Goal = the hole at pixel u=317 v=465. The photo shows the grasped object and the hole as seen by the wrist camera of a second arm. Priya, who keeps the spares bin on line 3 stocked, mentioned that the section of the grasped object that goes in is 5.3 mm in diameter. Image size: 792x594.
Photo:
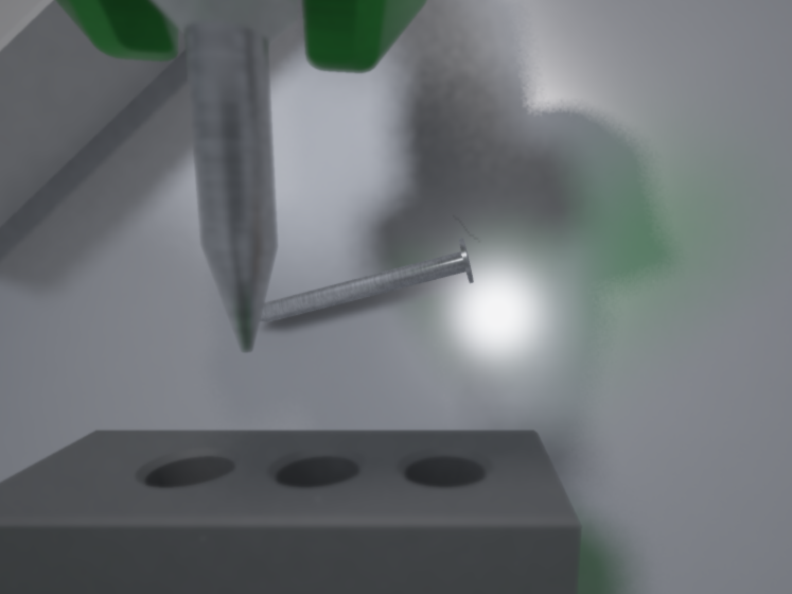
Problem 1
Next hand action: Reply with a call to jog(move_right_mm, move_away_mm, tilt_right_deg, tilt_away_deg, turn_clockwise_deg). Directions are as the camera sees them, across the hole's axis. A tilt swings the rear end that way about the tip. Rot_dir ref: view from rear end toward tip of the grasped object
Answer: jog(5.0, 5.1, -1, -1, 0)
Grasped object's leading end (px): (246, 351)
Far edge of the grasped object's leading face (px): (247, 350)
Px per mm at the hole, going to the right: 11.0
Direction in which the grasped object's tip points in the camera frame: [-0.02, 0.98, 0.21]
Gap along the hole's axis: 12 mm
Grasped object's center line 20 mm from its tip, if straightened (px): (221, 64)
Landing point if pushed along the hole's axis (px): (259, 498)
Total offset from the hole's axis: 7 mm
